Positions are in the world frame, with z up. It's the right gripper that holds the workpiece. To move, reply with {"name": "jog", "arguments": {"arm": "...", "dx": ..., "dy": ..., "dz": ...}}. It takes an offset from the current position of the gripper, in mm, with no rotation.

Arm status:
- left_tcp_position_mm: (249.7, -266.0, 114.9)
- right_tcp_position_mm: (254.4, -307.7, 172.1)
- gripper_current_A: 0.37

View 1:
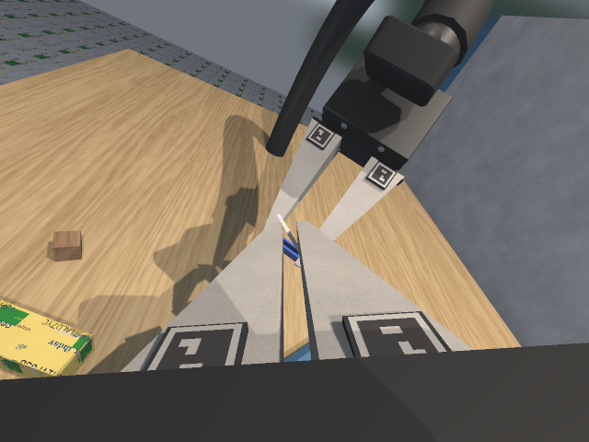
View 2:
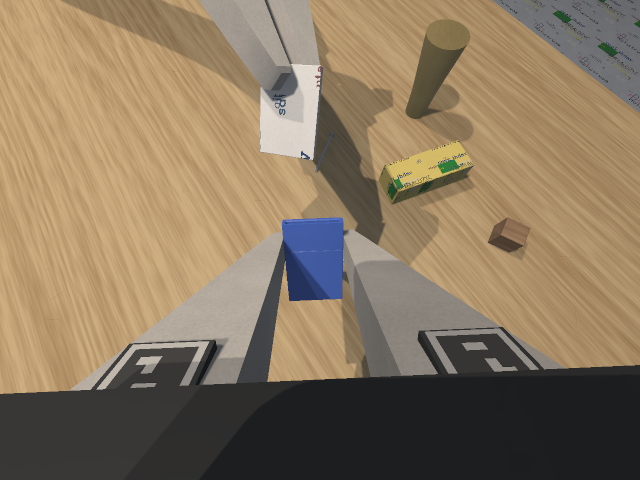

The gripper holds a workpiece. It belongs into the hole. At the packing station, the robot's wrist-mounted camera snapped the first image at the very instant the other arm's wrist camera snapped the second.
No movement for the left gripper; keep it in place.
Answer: {"name": "jog", "arguments": {"arm": "left", "dx": 0.0, "dy": 0.0, "dz": 0.0}}
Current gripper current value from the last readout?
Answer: 0.37 A
